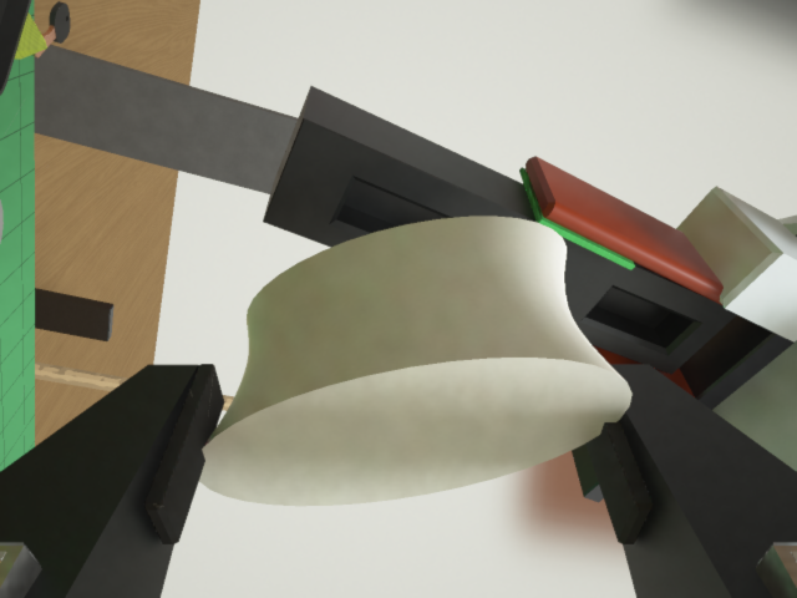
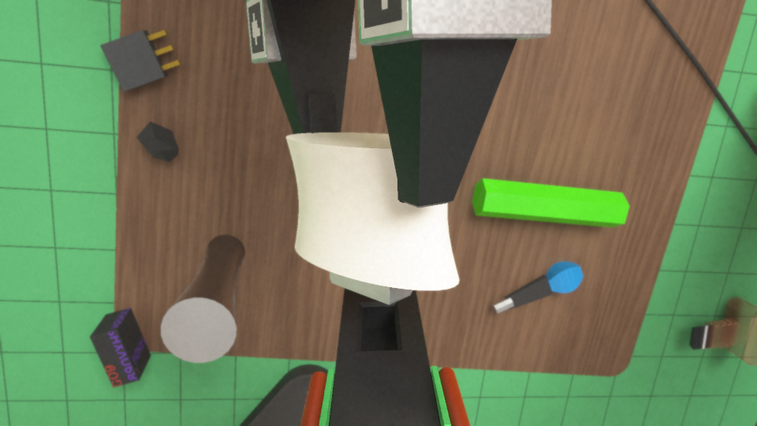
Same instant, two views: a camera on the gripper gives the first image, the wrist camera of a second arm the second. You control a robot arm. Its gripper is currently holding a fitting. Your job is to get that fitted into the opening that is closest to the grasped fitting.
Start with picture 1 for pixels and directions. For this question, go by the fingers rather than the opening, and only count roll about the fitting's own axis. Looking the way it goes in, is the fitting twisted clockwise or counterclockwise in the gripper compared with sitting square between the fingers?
It's twisted counterclockwise in the gripper.

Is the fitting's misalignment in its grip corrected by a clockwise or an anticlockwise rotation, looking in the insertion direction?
Clockwise

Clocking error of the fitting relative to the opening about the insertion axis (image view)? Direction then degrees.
CCW 44 deg

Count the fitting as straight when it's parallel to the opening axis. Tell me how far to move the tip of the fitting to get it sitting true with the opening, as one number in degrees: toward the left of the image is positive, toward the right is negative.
3°

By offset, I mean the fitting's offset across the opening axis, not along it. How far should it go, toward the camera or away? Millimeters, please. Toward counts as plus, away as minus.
+1 mm

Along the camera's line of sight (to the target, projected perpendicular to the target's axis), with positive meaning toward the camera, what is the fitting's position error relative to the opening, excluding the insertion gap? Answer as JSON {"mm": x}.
{"mm": -1}

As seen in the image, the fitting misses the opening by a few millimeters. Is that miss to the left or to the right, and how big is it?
To the left, 1 mm

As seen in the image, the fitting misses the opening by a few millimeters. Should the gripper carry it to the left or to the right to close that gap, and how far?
To the right, 1 mm
